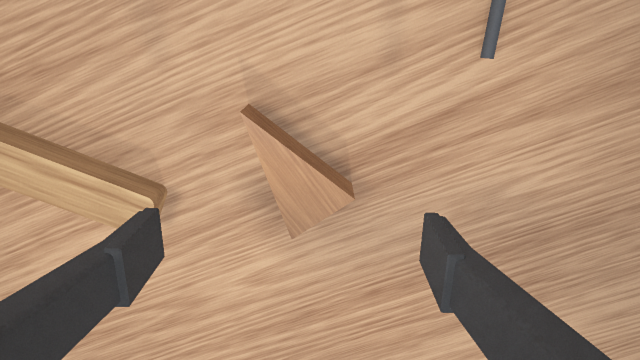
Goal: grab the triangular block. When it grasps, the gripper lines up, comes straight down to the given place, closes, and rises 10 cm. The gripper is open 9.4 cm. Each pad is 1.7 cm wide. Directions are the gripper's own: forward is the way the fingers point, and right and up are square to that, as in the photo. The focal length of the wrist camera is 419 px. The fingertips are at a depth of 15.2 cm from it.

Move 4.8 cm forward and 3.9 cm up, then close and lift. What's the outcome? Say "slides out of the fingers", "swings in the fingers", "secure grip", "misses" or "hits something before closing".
secure grip

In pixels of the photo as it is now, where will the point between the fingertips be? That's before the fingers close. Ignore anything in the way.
[299, 104]

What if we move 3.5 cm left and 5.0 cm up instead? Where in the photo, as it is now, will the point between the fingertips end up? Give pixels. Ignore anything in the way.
[183, 93]

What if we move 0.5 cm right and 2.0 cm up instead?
[305, 183]
